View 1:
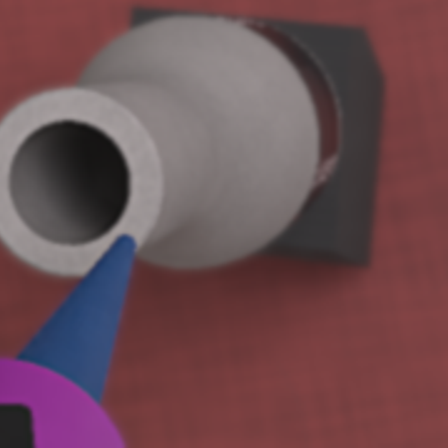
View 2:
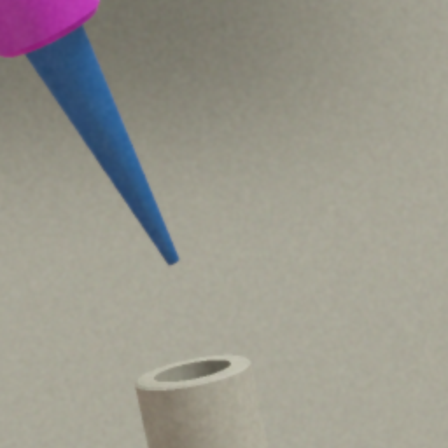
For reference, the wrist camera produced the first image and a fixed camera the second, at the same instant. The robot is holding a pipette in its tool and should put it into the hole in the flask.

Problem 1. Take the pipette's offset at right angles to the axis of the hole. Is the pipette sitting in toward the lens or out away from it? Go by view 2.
in
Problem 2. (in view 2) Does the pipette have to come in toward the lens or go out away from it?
out
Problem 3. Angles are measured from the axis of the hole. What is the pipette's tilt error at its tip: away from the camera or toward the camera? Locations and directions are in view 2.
The tip is off by 6° away from the camera.
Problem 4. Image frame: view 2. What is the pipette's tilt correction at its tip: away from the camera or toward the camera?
The tip needs 6° toward the camera.
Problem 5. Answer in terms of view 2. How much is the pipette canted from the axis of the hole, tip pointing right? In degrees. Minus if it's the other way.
16
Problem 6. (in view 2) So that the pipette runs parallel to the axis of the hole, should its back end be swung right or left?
right
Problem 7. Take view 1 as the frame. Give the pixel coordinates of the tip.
(125, 244)
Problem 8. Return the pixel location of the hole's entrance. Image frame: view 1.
(69, 182)
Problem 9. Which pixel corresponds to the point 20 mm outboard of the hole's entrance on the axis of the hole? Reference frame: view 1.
(20, 199)
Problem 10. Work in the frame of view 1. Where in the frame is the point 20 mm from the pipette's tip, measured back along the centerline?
(72, 350)
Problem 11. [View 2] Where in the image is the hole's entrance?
(192, 370)
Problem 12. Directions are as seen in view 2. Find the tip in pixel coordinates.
(174, 262)
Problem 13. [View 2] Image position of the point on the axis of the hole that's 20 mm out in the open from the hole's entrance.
(165, 239)
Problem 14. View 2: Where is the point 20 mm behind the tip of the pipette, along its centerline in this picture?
(108, 140)
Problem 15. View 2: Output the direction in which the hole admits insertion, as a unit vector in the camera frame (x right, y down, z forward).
[0.16, 0.96, 0.23]
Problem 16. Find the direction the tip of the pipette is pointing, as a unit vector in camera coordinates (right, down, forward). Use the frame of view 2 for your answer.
[0.41, 0.84, 0.36]
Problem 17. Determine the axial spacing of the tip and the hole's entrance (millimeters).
18.1 mm
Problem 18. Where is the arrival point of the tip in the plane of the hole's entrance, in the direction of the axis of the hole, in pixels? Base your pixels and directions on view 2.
(198, 383)
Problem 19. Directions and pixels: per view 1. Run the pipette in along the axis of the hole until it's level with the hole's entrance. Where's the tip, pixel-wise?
(160, 224)
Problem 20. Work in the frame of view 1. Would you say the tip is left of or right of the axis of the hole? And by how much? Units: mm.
right, 8.5 mm
